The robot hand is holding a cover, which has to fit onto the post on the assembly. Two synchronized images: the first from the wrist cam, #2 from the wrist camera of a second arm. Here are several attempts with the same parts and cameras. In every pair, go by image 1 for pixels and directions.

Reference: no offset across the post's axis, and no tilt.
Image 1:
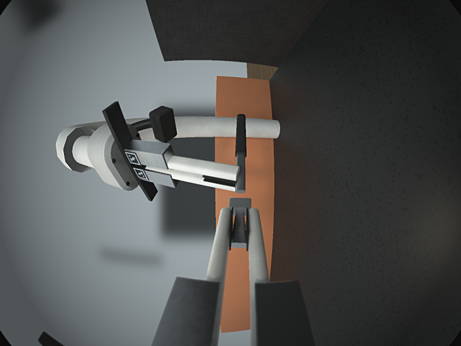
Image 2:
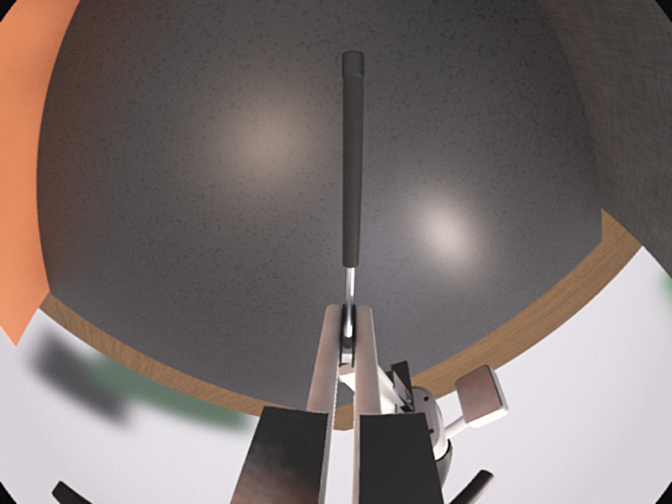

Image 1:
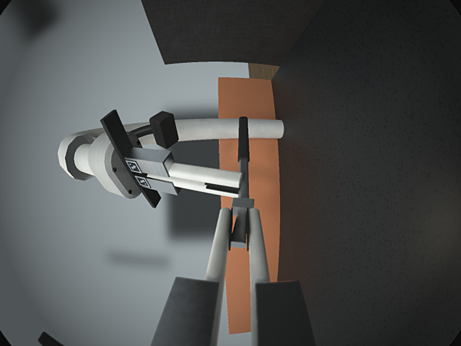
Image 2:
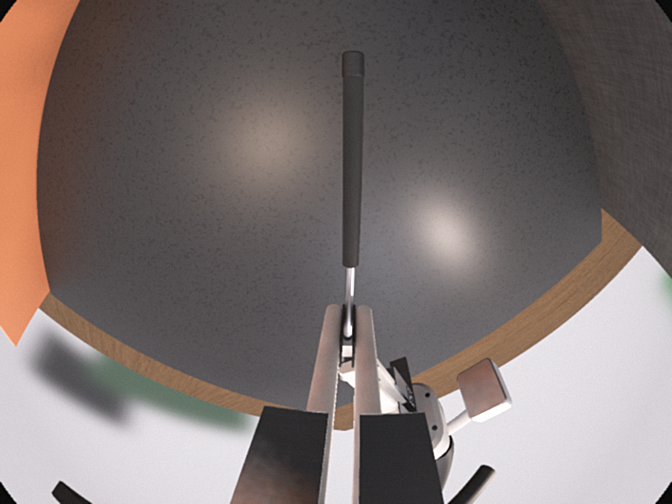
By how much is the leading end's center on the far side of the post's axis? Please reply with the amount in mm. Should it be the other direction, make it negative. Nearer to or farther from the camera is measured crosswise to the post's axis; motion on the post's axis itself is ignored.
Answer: 0.1

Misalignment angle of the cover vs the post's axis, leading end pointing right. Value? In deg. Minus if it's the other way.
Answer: 5.3

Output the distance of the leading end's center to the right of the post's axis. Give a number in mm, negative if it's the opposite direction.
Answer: -0.1

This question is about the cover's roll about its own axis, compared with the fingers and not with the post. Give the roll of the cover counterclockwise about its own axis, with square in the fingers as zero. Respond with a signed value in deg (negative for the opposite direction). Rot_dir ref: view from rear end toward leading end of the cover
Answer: 2.0

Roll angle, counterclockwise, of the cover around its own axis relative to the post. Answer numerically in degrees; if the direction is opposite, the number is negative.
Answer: -0.4
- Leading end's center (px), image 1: (243, 202)
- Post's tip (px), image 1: (243, 198)
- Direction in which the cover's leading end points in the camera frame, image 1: [0.15, -0.70, 0.70]

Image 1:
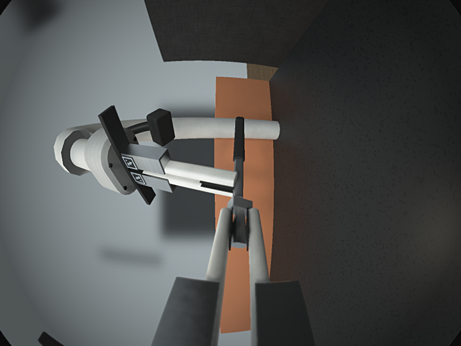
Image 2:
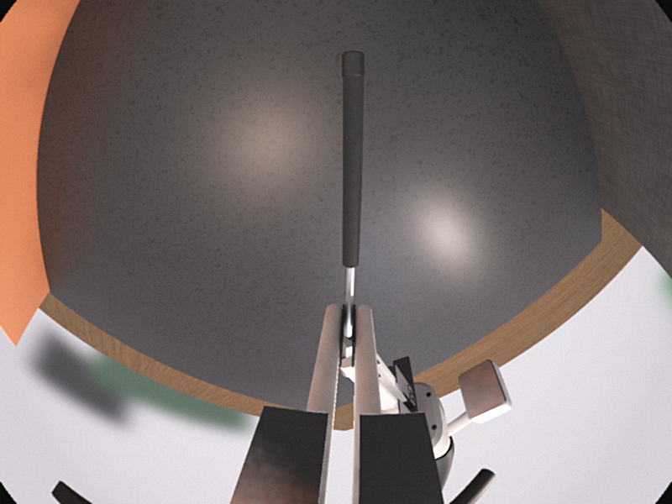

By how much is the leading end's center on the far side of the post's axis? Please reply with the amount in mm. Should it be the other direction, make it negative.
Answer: -1.3

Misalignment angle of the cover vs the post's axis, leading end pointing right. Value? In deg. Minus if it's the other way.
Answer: 0.0

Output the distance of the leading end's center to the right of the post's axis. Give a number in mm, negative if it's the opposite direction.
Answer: 1.6

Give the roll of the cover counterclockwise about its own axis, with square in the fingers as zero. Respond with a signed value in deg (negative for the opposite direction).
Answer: -25.5

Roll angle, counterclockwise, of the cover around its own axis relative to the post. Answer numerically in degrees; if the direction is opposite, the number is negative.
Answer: -25.5
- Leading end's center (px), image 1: (239, 202)
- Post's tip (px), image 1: (237, 197)
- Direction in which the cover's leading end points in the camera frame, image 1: [0.05, -0.72, 0.69]

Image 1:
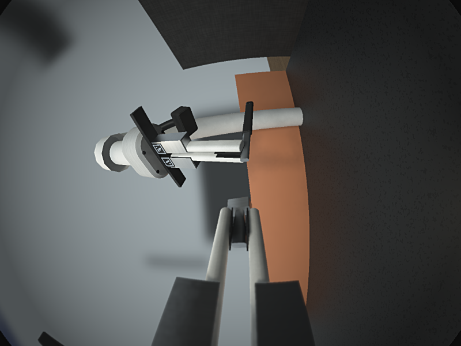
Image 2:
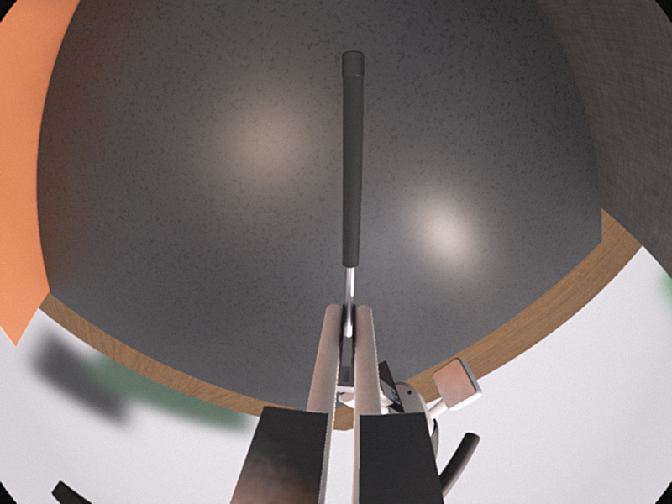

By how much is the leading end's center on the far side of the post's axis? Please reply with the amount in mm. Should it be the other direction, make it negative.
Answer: 0.0

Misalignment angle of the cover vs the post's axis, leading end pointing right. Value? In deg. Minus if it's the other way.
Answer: -4.2

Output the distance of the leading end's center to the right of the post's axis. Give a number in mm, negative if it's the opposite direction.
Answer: 0.1

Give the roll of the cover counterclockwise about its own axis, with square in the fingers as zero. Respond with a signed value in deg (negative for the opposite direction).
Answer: 16.1

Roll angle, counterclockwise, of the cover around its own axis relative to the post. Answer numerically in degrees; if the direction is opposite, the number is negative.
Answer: 2.2
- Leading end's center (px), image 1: (240, 202)
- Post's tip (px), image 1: (244, 160)
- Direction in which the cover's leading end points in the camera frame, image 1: [0.05, -0.72, 0.69]
